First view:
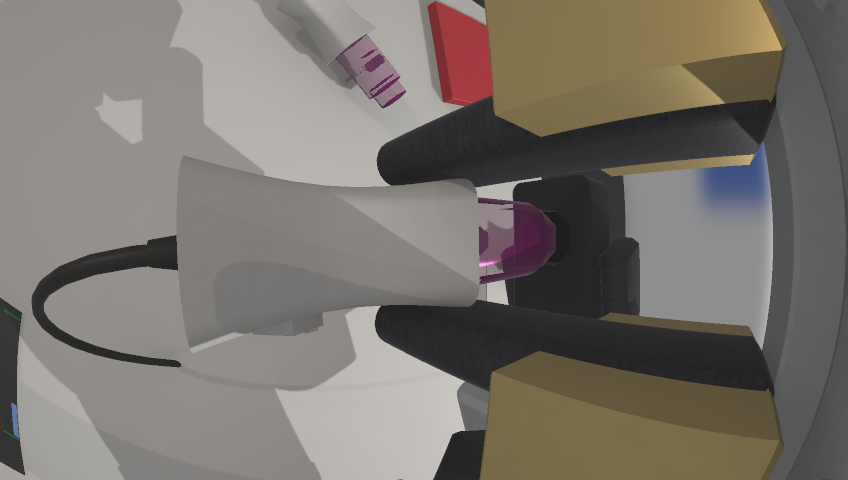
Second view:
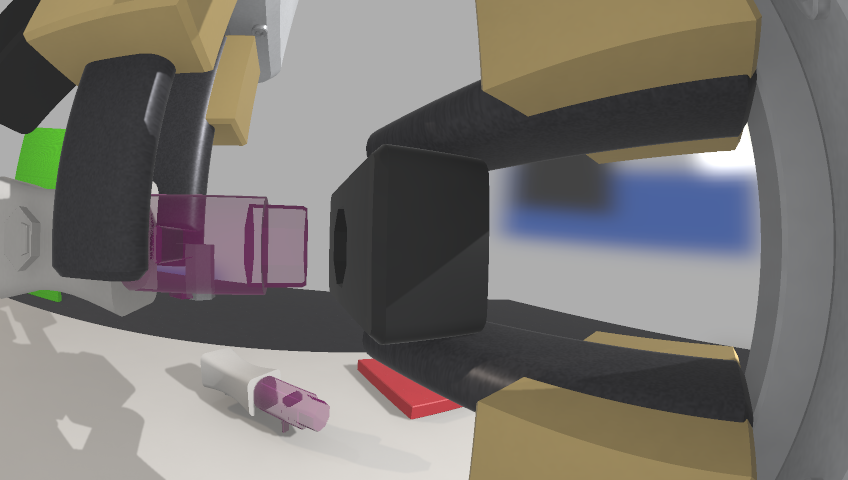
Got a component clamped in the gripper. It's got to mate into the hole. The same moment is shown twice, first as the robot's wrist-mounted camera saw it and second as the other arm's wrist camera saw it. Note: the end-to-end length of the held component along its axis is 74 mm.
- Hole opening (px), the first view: (546, 237)
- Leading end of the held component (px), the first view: (533, 238)
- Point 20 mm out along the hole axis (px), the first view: (502, 239)
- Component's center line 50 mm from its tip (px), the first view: (351, 245)
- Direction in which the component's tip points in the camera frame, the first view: [0.80, -0.03, 0.60]
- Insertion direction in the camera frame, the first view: [0.80, -0.03, 0.60]
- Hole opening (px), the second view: (339, 246)
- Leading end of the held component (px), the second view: (305, 246)
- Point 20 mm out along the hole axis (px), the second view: (235, 244)
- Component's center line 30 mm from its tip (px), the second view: (157, 243)
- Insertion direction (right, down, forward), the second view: [0.91, 0.02, 0.42]
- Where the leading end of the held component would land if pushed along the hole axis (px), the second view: (339, 247)
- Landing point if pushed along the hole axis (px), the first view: (545, 237)
